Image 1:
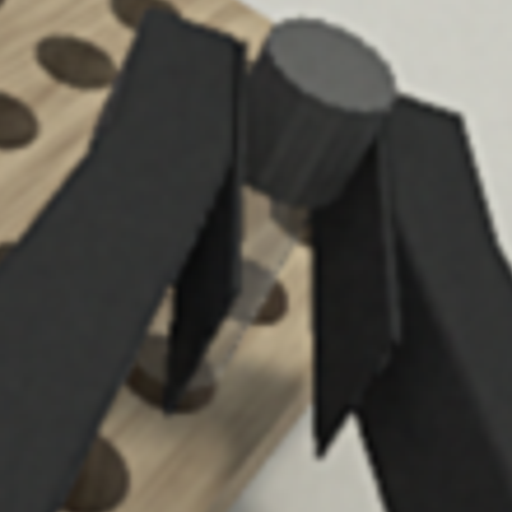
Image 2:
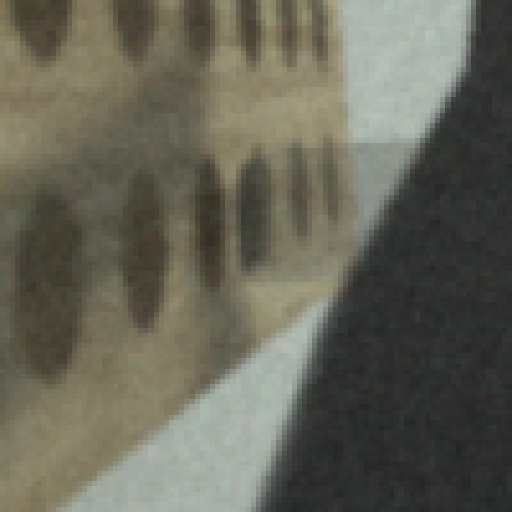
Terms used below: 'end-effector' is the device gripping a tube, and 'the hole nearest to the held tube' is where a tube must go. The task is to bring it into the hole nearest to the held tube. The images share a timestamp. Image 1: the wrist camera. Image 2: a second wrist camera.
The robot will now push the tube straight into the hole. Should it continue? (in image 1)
Yes. It's lined up and straight, so guide it straight in.
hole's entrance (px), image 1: x=167, y=372
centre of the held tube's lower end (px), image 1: x=175, y=353
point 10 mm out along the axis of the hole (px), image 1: x=198, y=311
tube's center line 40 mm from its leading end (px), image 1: x=324, y=78
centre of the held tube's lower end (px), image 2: x=247, y=218
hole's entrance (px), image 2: x=211, y=223
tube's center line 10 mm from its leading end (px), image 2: x=363, y=209
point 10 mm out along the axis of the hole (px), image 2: x=327, y=212
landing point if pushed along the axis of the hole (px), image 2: x=211, y=222
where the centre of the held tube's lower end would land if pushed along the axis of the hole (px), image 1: x=166, y=372
